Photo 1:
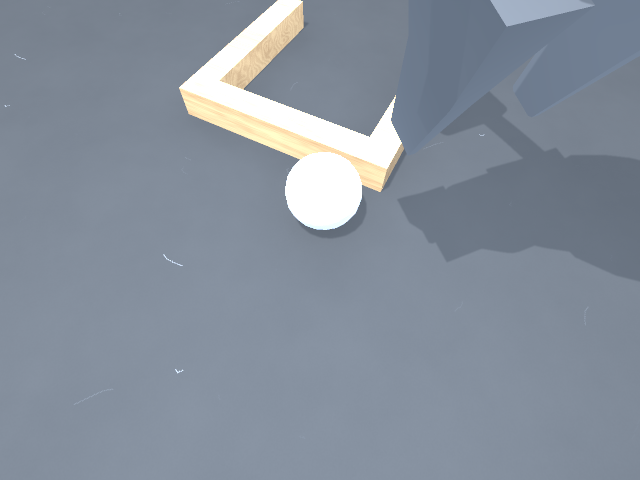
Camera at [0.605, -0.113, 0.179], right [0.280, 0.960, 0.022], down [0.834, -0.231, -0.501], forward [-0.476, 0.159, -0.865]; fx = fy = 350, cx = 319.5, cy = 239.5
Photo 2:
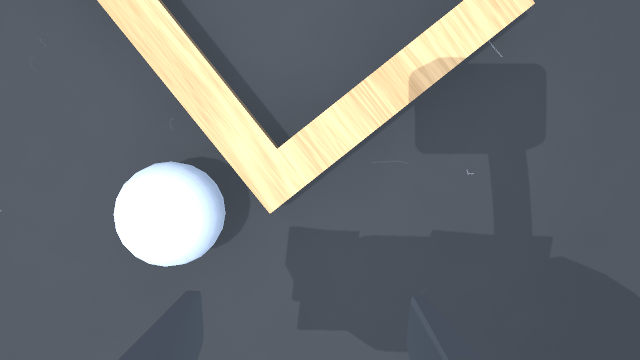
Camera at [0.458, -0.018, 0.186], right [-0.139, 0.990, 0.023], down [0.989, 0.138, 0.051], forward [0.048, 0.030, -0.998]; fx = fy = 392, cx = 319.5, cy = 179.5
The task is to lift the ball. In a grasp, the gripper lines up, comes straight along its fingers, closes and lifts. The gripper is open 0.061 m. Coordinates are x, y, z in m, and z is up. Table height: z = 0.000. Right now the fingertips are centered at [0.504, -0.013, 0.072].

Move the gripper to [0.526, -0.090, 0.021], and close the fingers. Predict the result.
The fingers miss it, and close on air.

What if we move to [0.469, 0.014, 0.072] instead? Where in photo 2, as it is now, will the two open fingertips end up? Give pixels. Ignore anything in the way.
[311, 206] and [517, 212]

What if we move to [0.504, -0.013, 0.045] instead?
[223, 284] and [390, 288]

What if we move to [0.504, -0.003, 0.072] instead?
[239, 319] and [444, 323]

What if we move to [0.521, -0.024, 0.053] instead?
[181, 334] and [357, 337]
